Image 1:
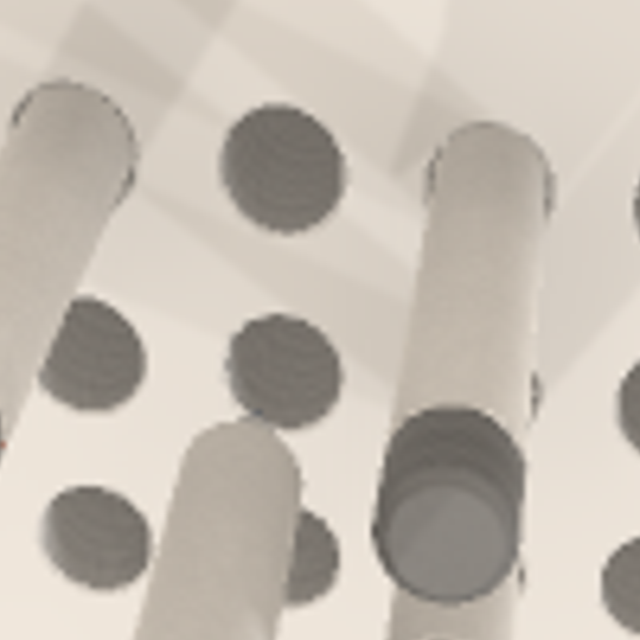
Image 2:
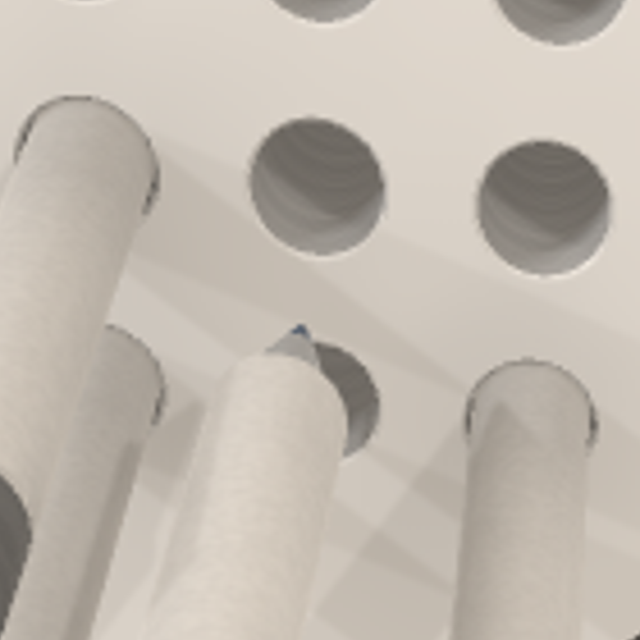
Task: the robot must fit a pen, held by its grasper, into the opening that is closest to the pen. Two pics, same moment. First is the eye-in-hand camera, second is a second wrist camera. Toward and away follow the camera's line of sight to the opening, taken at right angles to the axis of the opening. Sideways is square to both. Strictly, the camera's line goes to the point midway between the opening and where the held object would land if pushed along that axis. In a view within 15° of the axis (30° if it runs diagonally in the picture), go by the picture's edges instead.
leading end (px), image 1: [256, 415]
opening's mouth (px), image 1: [282, 374]
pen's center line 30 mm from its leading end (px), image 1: [216, 593]
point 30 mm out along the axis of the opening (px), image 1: [238, 542]
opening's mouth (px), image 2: [316, 191]
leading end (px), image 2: [301, 331]
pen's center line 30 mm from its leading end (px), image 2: [240, 566]
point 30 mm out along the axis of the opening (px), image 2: [273, 385]
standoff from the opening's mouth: 15 mm
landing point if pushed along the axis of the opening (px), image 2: [321, 235]
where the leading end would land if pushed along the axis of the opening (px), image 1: [278, 335]

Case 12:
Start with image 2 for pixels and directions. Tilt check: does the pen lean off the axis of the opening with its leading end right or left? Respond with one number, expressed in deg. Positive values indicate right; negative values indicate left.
1.2

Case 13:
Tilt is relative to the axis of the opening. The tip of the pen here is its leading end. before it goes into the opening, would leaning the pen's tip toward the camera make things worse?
yes

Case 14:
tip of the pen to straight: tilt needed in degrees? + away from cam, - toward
+1.8°

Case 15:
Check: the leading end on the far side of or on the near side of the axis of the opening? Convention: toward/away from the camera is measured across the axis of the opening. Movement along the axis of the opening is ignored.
far side

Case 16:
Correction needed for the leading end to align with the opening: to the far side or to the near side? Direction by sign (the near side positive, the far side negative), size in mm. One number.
3

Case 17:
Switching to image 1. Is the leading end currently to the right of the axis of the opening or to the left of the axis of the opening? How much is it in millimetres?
left, 1 mm
